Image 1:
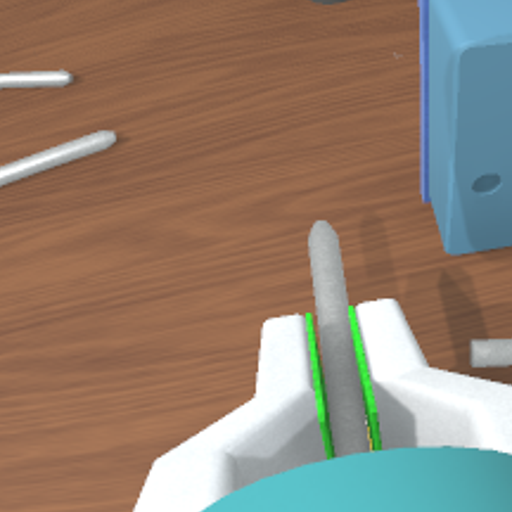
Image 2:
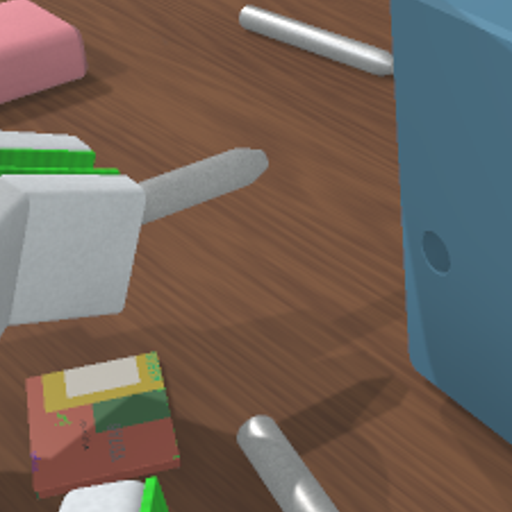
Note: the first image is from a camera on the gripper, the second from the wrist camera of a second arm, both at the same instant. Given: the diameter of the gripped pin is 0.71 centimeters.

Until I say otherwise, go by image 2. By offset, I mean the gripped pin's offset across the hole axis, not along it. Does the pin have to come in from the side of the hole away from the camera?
Yes
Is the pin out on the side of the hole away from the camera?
Yes
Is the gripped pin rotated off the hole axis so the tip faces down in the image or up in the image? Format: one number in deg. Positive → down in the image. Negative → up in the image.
0
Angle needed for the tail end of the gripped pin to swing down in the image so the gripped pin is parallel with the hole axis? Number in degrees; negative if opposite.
0
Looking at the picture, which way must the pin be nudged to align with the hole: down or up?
Down
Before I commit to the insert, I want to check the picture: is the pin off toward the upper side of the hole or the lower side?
It's off toward the upper side in the picture.
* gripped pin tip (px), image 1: (321, 224)
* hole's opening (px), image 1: (487, 184)
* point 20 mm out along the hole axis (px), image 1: (509, 247)
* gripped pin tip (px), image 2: (263, 159)
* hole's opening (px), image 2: (435, 253)
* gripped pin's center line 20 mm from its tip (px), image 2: (166, 194)
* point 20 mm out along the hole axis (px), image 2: (336, 297)
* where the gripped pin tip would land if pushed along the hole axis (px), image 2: (293, 147)
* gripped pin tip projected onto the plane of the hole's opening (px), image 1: (318, 203)
